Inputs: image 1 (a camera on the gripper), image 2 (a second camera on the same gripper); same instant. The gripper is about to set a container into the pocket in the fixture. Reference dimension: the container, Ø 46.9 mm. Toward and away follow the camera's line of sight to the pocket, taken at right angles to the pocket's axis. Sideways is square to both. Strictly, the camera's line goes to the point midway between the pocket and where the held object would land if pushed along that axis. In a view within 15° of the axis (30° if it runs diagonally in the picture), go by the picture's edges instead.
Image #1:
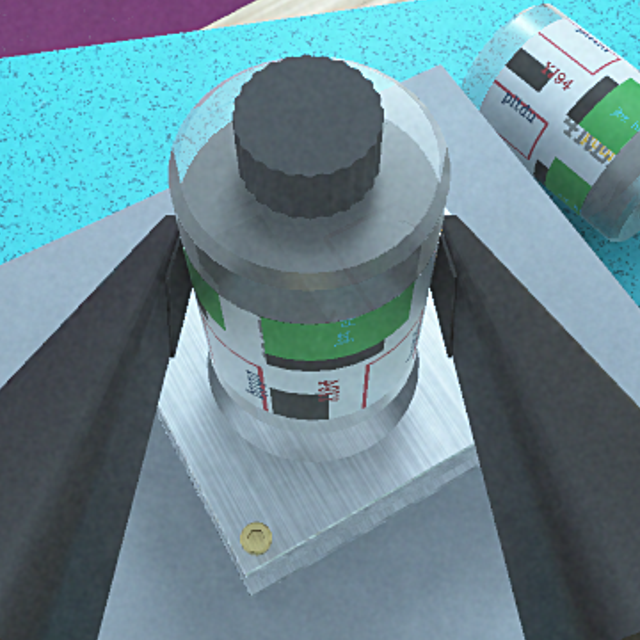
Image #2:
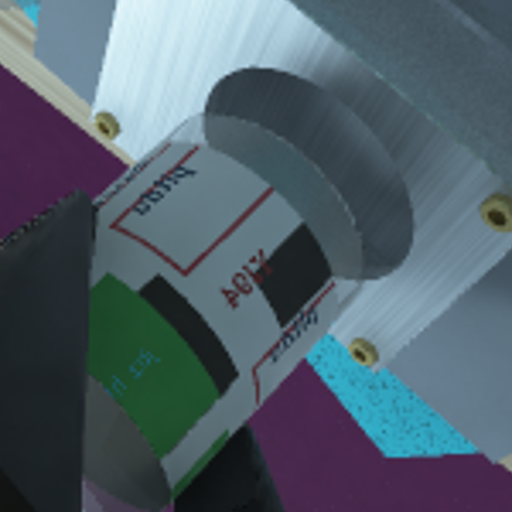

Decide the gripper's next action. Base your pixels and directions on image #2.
It's lined up and straight, so slide it straight in.
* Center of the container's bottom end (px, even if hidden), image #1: (313, 337)
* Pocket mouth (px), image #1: (313, 358)
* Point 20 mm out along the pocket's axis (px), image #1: (313, 322)
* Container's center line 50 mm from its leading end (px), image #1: (310, 222)
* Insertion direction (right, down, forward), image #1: [0.00, 0.49, 0.87]
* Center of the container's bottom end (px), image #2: (267, 211)
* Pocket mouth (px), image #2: (302, 179)
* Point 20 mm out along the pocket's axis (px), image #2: (237, 243)
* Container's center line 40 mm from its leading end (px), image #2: (128, 349)
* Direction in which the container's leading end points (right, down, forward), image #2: [0.66, -0.65, 0.38]
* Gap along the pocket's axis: 10.0 mm
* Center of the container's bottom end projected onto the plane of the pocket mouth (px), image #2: (299, 180)
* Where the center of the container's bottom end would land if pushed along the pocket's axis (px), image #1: (313, 355)

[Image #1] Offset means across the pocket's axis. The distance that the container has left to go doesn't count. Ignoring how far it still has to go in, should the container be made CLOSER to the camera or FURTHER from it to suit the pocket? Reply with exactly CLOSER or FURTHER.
CLOSER

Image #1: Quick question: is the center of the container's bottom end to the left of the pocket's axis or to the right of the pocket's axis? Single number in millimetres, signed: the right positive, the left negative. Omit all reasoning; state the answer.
-0.1
